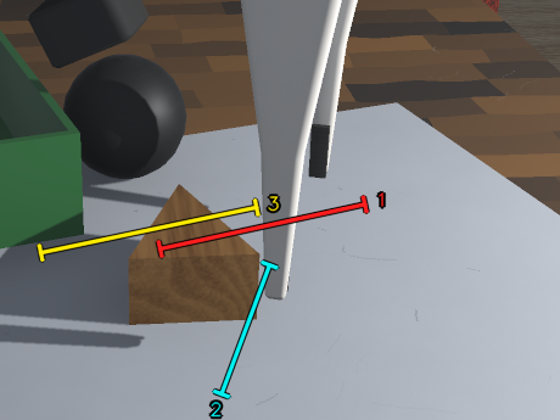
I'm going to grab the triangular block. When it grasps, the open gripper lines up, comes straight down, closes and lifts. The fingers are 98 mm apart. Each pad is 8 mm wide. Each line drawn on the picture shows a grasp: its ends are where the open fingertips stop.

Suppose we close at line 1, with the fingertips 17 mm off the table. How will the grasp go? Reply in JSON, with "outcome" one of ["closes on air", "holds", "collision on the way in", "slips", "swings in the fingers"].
{"outcome": "collision on the way in"}
